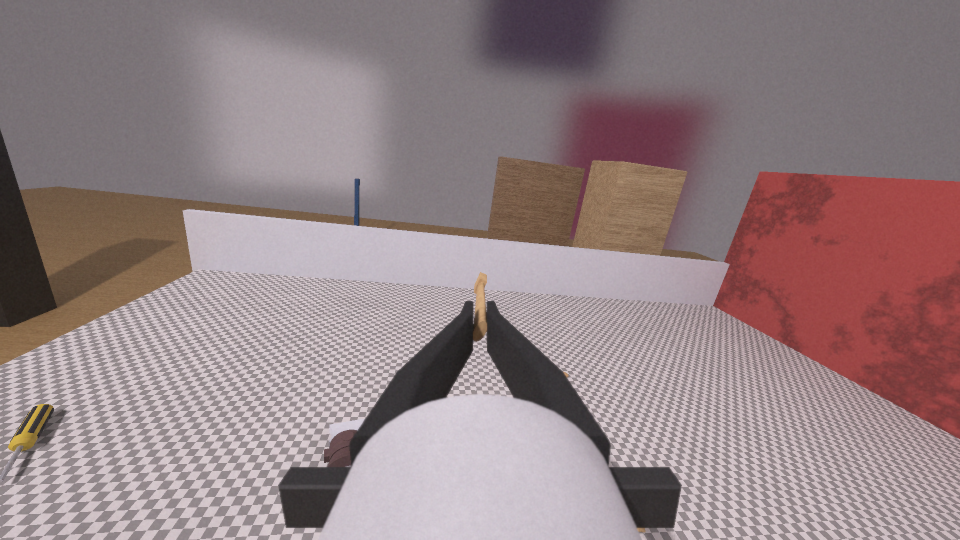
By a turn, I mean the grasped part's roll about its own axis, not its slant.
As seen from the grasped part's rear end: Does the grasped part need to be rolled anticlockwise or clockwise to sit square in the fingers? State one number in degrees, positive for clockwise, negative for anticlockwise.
-23
